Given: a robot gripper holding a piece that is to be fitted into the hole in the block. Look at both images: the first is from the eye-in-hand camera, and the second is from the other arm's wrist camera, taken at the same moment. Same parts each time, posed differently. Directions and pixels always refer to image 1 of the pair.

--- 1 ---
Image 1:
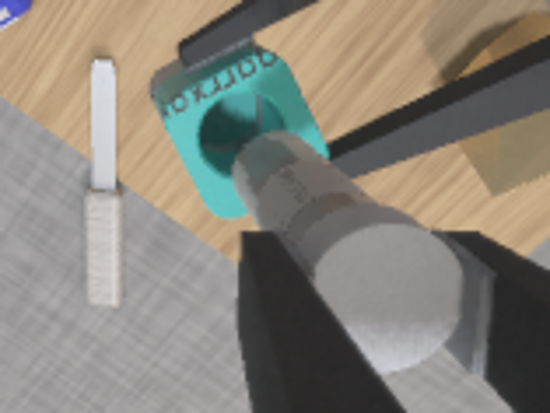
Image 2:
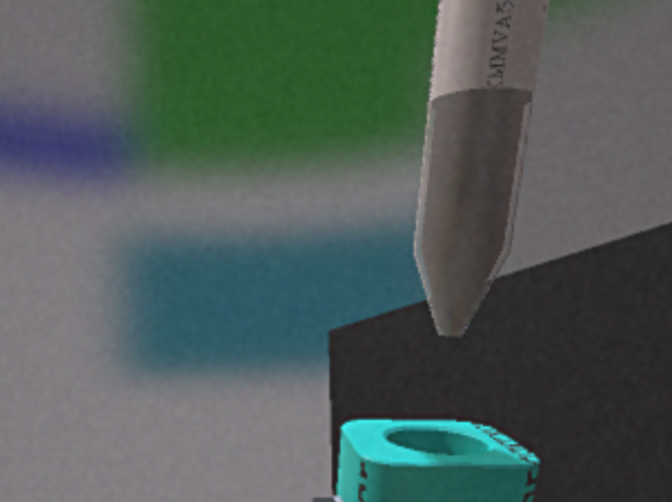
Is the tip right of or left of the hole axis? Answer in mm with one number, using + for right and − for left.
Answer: 0

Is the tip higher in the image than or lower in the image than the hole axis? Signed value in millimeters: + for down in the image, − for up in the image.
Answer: 0

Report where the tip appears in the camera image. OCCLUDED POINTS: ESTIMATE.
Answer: (260, 155)

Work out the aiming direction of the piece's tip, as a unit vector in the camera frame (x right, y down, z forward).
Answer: [0.01, -0.26, 0.96]

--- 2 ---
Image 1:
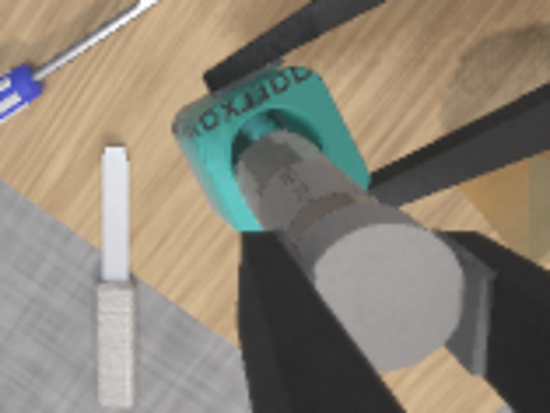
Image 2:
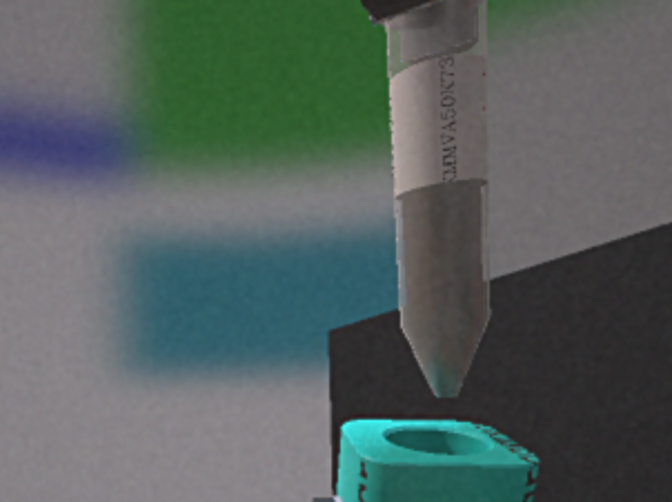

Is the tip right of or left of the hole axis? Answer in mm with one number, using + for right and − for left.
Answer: -5

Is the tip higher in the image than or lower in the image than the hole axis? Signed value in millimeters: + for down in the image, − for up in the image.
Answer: 0

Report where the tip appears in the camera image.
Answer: (264, 156)

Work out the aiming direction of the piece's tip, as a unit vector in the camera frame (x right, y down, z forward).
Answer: [0.02, -0.26, 0.97]

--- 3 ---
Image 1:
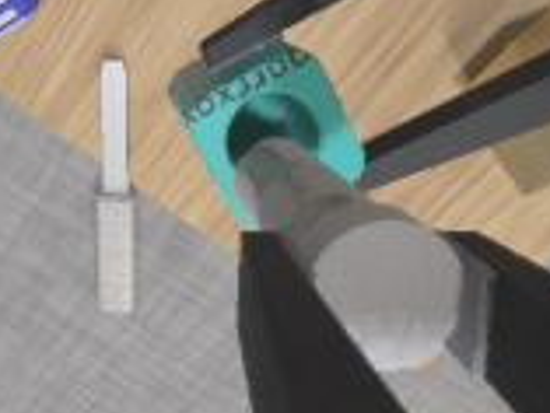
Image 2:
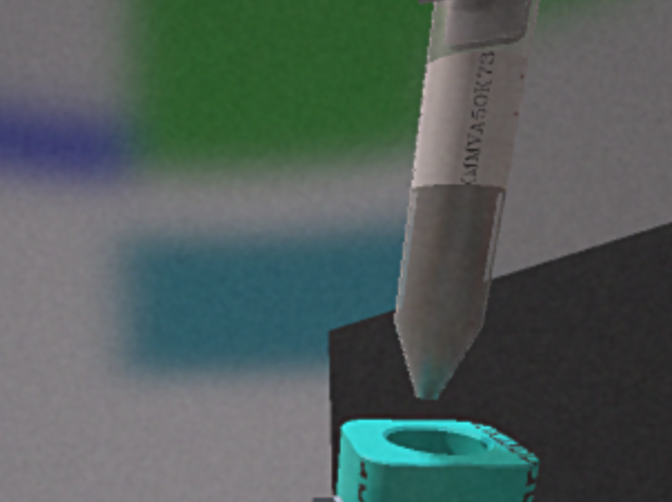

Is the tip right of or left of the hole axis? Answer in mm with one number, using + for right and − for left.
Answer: -4

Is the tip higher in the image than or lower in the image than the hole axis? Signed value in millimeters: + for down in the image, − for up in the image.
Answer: 4

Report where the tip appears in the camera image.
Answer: (261, 163)

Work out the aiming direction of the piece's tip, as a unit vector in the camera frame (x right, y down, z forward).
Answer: [0.01, -0.24, 0.97]

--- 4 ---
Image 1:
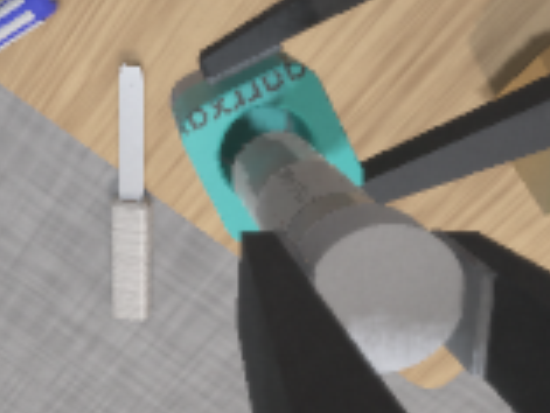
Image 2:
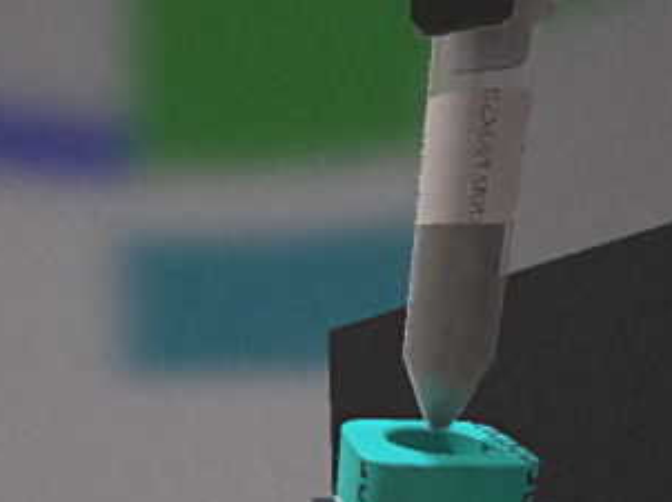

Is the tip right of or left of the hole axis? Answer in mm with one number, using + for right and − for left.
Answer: -2

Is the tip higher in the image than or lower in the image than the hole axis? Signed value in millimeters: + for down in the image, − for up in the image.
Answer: 0

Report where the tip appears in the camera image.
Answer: (260, 155)

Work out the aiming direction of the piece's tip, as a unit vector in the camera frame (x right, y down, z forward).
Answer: [0.01, -0.26, 0.96]

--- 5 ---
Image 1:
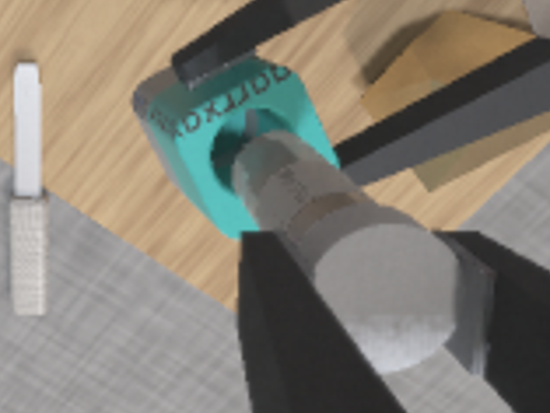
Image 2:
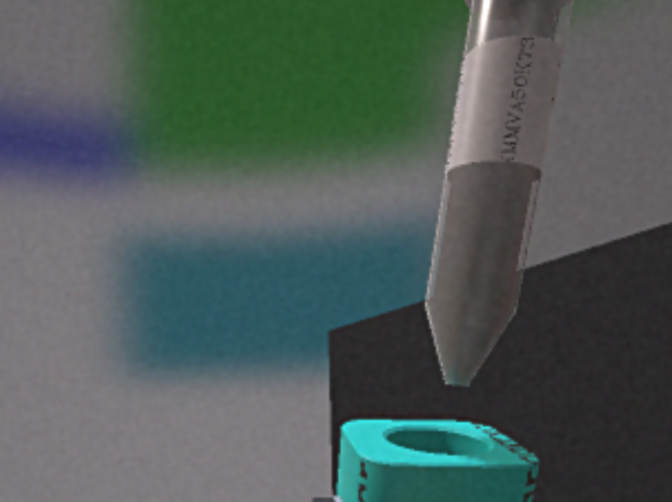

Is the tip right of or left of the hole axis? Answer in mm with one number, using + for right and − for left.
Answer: -3

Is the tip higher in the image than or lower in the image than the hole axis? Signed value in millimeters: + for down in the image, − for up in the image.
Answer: -2

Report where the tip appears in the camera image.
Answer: (260, 155)

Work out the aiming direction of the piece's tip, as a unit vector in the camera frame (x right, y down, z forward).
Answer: [0.01, -0.26, 0.96]
